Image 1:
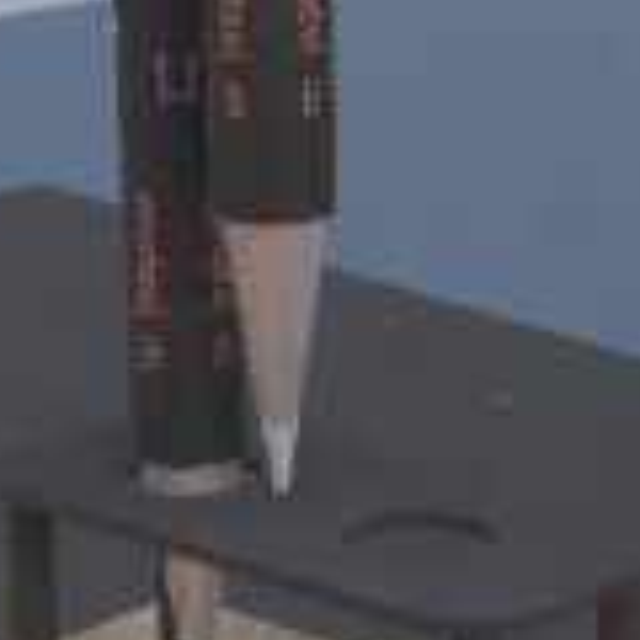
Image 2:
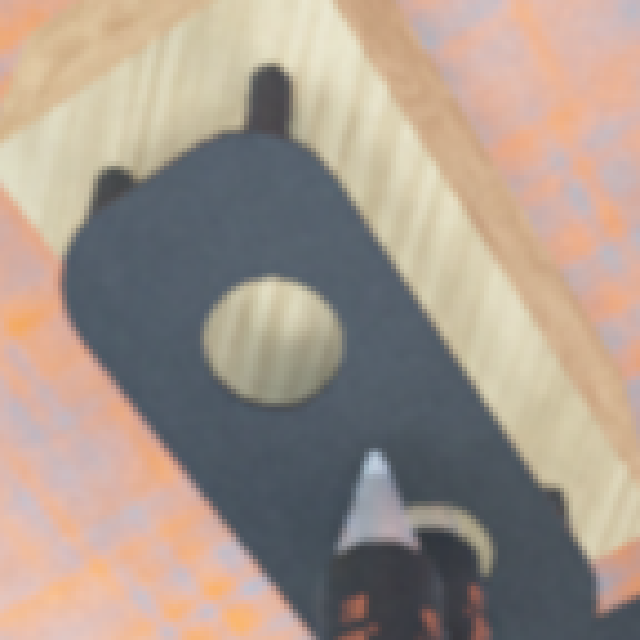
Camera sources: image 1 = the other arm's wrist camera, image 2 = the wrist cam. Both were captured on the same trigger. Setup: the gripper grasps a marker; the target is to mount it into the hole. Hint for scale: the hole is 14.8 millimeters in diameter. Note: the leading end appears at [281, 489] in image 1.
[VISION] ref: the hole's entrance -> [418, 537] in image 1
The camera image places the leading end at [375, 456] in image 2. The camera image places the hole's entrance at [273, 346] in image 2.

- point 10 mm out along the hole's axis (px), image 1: [416, 440]
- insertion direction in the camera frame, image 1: [0.04, 0.95, 0.30]
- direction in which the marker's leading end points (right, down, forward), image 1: [0.04, 0.95, 0.30]
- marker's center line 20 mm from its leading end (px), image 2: [378, 548]
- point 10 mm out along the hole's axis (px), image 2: [271, 388]
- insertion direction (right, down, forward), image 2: [-0.06, -0.60, 0.80]
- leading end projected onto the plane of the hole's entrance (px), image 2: [374, 446]
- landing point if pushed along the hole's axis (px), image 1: [282, 510]
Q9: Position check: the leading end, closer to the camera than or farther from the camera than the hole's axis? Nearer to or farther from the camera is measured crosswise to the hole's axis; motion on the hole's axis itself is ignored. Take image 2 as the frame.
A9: farther
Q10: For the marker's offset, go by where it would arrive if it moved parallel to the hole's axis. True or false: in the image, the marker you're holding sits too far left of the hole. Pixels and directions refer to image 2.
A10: False
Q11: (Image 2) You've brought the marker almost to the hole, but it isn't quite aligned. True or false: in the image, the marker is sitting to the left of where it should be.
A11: False
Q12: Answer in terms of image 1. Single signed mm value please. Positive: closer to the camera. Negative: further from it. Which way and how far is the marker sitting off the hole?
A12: -8.7
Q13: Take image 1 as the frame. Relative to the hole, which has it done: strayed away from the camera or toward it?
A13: away
